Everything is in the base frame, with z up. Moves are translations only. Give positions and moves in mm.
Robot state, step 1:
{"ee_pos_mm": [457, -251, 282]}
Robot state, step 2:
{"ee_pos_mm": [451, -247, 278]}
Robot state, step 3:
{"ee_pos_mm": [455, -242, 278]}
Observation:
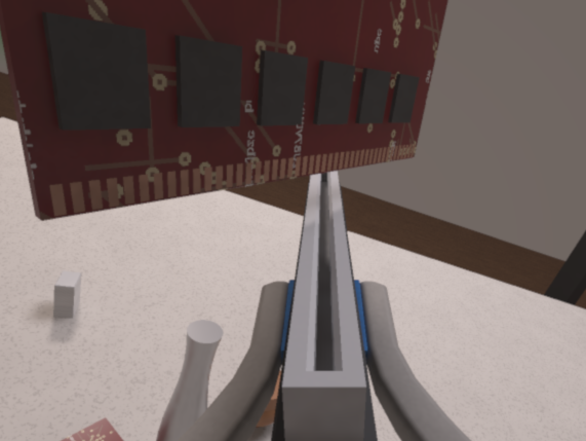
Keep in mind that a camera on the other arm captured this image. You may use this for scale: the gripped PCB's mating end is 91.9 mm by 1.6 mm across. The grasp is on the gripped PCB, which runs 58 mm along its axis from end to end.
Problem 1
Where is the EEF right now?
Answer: [455, -242, 278]
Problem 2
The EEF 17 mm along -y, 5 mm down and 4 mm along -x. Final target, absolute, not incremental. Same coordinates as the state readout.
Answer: [451, -259, 273]
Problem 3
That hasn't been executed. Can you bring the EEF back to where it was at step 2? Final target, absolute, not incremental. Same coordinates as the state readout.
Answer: [451, -247, 278]
